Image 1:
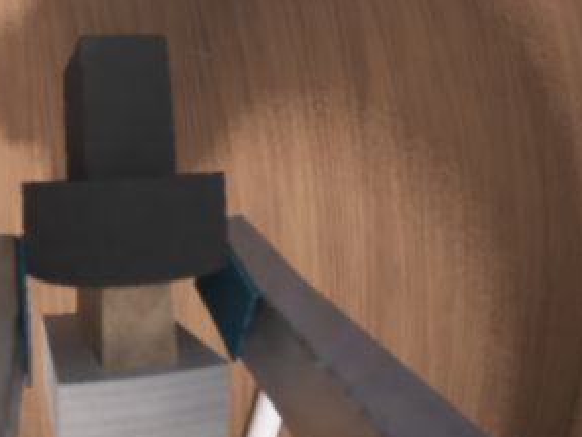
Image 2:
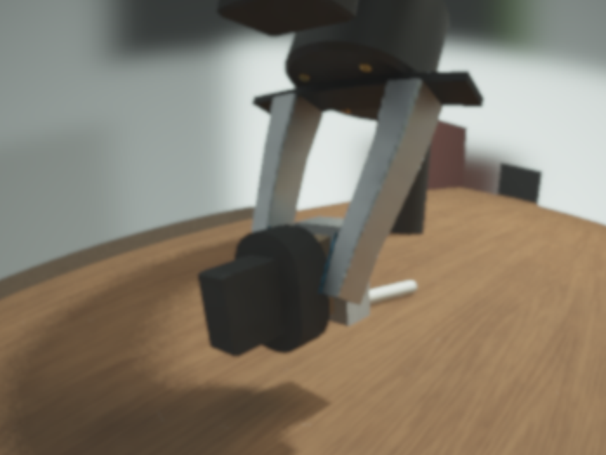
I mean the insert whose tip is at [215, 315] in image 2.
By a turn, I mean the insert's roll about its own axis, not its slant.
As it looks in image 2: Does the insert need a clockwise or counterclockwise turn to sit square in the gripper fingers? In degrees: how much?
0°

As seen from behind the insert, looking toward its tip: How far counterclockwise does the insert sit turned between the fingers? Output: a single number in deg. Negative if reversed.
0
